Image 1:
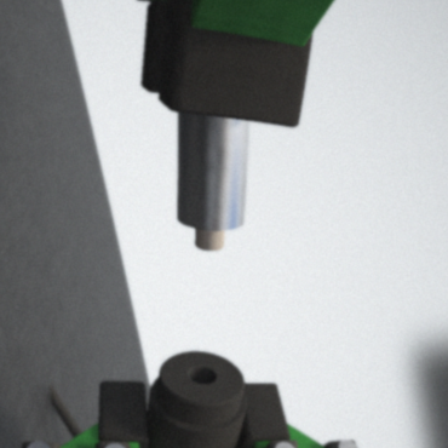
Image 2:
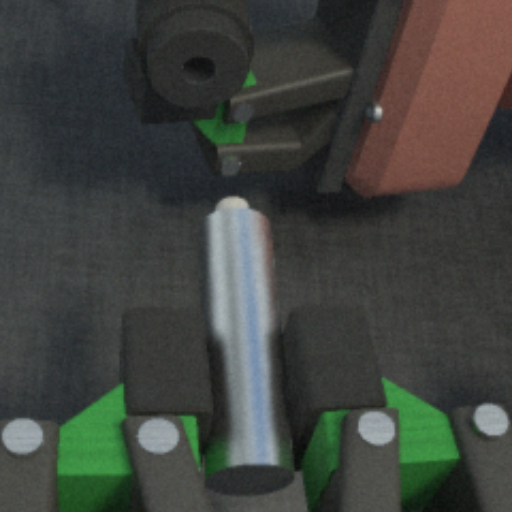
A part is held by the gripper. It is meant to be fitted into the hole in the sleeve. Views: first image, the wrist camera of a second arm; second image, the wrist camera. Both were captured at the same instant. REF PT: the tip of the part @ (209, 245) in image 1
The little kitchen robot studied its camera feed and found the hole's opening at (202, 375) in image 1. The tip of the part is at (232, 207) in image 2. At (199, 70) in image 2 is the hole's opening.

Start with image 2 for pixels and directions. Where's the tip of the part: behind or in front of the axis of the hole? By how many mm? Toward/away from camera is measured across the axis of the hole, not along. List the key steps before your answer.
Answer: Image 2: tip at (232, 207), hole at (199, 70)
Image 1: tip at (209, 245), hole at (202, 375)
Let g be the gap along the axis, d the offset away from image 2's camera, and s the offset to the right in image 2
s ≈ 2.3 mm
In image 2 it looks 21.1 mm out along the axis: 0.61 g + 0.79 d - 0.01 s = 21.1
In image 1 it looks 21.1 mm out along the axis: 0.79 g - 0.3 d - 0.53 s = 21.1
Solving: g = 29.7 mm, d = 3.8 mm
Answer: 3.8 mm behind
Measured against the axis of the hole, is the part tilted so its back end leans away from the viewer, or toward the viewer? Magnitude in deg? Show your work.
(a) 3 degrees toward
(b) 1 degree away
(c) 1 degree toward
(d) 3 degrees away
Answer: Tip at (232, 207)
30 mm back along its center line: (244, 383)
If it were straight, that would be at (253, 375)
The difference has a component of 7.1 px away from the viewer
At about 3.98 px/mm, that's 7.1 / 3.98 = 1.8 mm
Its back end leans asin(1.8 / 30) = 3° that way, so its tip points toward the viewer
Answer: d
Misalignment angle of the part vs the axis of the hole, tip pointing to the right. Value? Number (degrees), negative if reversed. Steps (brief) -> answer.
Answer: Tip at (232, 207)
30 mm back along its center line: (244, 383)
If it were straight, that would be at (253, 375)
The difference has a component of 9.2 px to the left
At about 7.66 px/mm, that's 9.2 / 7.66 = 1.2 mm
Its back end leans asin(1.2 / 30) = 2° that way, so its tip points to the right
Answer: 2
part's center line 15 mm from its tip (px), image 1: (212, 156)
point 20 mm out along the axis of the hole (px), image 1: (216, 288)
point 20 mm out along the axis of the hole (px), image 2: (209, 147)
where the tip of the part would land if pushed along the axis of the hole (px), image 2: (214, 86)
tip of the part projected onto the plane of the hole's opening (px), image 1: (189, 385)
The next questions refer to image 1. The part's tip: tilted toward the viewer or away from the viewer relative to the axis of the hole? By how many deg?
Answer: 0 degrees
